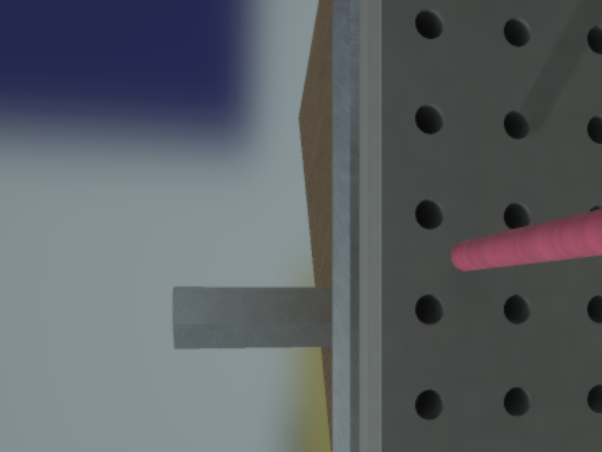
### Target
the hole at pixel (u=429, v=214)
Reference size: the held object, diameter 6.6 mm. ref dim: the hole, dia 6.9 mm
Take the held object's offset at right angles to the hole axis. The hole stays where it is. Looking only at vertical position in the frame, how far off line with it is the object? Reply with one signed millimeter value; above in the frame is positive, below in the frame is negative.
-11 mm
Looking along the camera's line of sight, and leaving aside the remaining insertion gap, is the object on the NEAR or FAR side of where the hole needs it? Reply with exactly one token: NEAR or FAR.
FAR
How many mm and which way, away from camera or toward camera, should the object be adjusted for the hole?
3 mm toward the camera.
